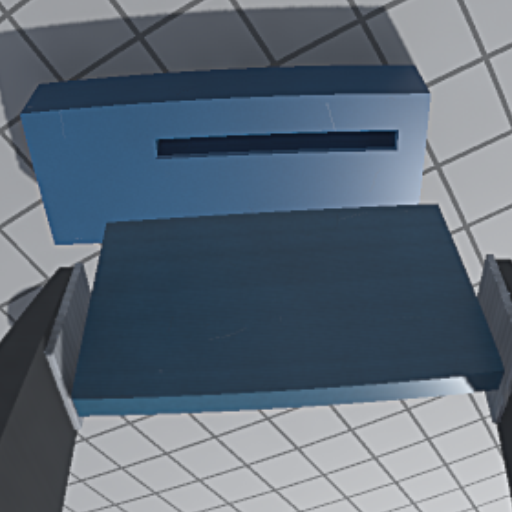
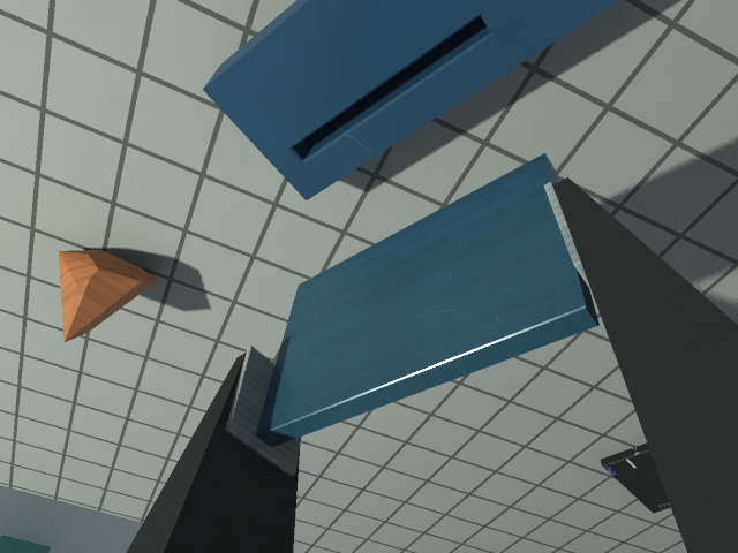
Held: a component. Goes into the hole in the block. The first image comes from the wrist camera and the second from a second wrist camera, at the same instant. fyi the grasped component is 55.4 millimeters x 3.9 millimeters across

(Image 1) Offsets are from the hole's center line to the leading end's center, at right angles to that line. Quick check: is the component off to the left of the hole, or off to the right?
It's off to the left.

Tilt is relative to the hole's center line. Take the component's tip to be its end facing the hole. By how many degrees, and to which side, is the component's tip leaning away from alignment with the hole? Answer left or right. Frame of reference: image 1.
2 degrees, left

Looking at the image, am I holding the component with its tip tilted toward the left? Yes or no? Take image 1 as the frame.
Yes

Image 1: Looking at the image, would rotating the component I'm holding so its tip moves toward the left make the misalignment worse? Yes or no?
Yes

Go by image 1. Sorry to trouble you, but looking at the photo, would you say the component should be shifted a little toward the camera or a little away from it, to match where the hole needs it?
away
